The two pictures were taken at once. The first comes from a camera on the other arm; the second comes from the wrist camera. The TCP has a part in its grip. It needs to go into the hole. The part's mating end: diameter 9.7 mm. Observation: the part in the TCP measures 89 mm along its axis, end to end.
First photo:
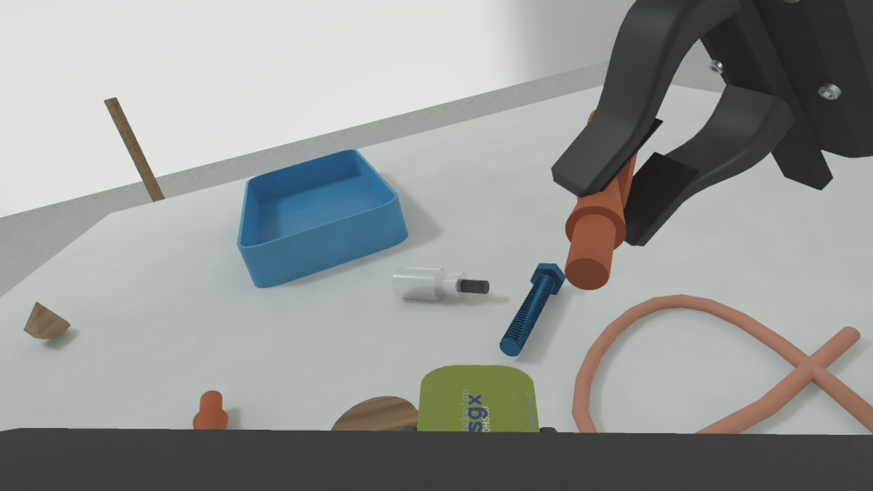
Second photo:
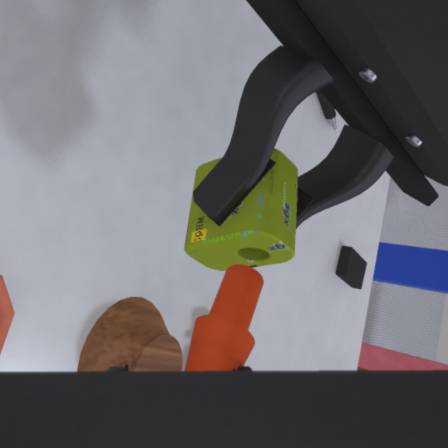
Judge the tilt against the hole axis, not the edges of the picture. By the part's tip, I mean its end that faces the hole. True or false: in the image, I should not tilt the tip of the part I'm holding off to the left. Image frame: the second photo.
False
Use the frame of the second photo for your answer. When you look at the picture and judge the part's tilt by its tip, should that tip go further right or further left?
The tip should go further left.
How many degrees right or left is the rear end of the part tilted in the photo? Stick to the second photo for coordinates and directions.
12° left.
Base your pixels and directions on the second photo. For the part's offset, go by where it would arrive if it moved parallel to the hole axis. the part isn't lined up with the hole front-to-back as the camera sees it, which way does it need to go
back, away from the camera
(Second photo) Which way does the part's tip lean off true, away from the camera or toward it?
Away
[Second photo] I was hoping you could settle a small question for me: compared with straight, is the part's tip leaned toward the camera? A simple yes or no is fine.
No
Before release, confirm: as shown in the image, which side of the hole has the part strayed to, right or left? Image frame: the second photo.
Left
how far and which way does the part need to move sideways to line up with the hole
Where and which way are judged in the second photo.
2 mm right
